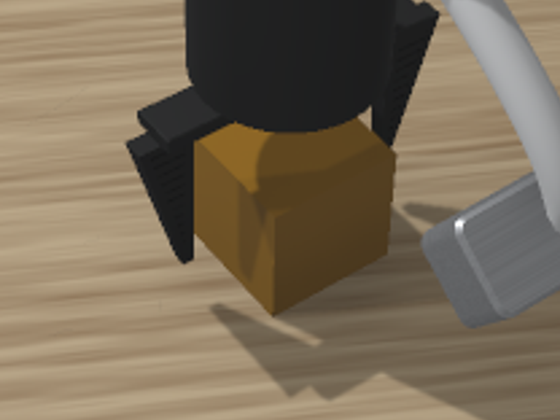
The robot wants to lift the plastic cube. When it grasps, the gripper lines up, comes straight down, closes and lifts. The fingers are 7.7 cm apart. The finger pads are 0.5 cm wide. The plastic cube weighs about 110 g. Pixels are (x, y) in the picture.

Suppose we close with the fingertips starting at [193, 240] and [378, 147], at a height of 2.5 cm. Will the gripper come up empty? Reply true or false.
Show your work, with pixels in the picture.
Way in: clear.
The fingers overlap it by 2.5 cm from their tips.
Width at the pads: 4.8 cm
Once gripped, the pads press on it head-on.
Weight: about 110 g
Center of mass: [289, 192], 0.2 cm horizontally from the middle of where it's gripped
The pads can hold that.
Answer: false
